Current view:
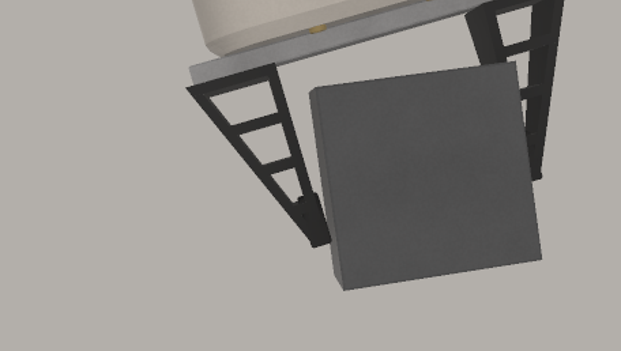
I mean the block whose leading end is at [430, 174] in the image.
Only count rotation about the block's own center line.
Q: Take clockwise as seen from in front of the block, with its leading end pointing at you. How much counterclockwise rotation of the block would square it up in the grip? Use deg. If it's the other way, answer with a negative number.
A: 9
